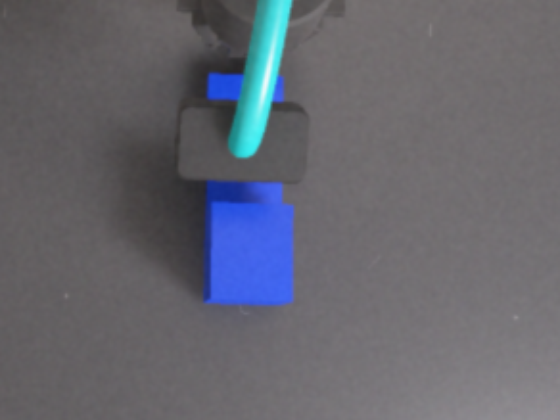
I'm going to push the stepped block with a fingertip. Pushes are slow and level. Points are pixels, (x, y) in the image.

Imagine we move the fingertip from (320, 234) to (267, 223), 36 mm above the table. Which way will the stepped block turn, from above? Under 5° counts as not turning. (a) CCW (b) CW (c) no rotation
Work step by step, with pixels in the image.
In the image, it goes mostly left.
The center of mass is at (245, 223). Projected to the push's height, it's at (248, 219).
The push's line passes through the center of mass.
Pushing left, through the center of mass, slides it with almost no turn.
Answer: c
